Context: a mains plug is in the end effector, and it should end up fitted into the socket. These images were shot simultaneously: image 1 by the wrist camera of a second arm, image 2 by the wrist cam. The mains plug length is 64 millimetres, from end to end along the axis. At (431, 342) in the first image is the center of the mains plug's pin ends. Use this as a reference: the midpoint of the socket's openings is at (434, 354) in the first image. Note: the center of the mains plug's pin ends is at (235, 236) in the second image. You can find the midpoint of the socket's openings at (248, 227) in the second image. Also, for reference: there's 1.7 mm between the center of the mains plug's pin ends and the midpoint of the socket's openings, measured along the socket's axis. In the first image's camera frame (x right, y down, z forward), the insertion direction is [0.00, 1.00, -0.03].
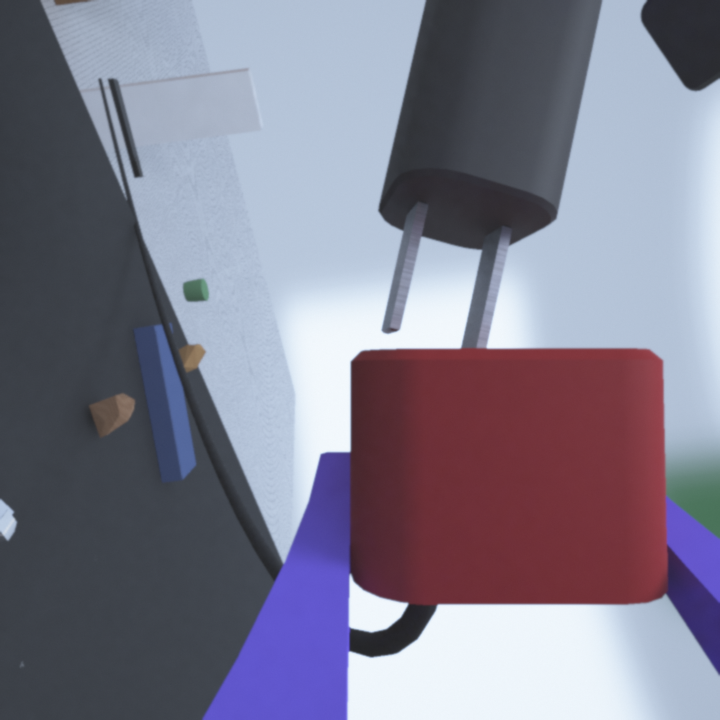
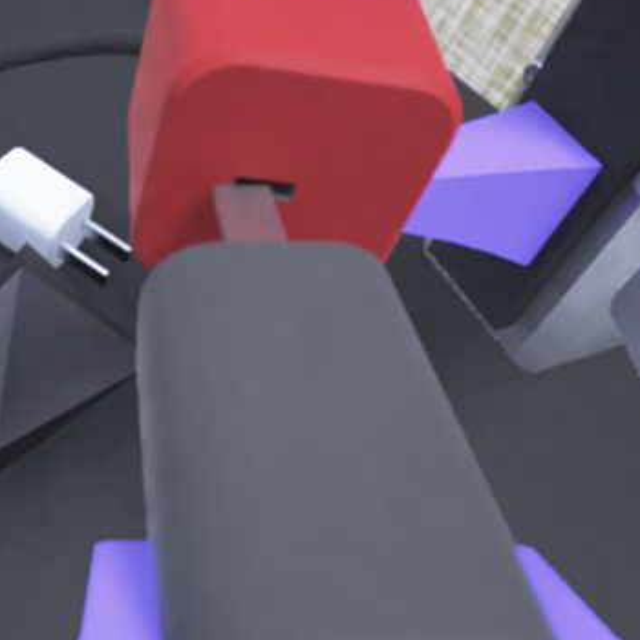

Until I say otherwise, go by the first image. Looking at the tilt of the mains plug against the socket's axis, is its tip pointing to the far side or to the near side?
Near side

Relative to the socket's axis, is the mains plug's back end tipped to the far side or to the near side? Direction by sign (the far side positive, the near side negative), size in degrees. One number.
3

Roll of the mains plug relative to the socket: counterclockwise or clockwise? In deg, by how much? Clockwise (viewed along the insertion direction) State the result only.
Counterclockwise, 9 degrees

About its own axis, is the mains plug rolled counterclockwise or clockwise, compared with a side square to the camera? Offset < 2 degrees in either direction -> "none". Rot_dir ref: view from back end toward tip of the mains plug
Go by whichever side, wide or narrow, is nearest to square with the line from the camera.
Counterclockwise

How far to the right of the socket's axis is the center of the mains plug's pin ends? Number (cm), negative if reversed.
0.0

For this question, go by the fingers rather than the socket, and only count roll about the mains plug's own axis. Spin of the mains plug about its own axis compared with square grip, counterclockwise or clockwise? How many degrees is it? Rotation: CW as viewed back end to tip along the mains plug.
0 degrees

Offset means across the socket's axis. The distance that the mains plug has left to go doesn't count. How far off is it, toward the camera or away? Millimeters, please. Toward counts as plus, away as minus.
-2 mm

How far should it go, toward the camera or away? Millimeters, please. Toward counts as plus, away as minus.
+2 mm

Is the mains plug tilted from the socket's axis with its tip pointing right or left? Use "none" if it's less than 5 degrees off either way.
Left
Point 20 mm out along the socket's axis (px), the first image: (433, 214)
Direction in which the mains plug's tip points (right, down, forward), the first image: [-0.22, 0.97, -0.05]
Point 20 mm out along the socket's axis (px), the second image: (266, 356)
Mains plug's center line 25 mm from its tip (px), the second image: (268, 369)
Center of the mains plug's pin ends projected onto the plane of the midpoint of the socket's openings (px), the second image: (234, 227)
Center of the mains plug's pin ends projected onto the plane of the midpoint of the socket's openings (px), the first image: (431, 354)

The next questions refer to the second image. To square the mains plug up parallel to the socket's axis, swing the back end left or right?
Left
